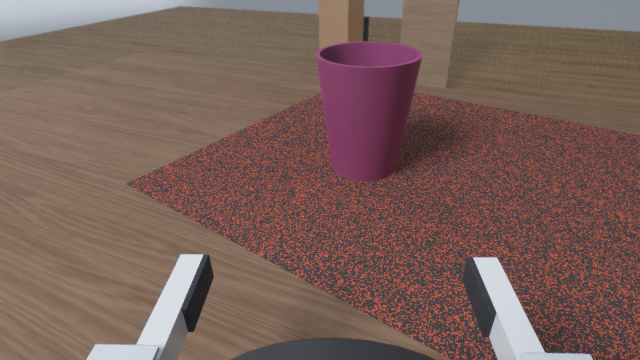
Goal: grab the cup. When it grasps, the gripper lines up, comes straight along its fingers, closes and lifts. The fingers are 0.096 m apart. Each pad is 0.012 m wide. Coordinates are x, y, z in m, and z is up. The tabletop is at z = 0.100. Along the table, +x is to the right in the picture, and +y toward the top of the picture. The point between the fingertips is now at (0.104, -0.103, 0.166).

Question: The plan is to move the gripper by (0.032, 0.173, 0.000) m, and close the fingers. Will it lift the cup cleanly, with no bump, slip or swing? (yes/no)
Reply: no
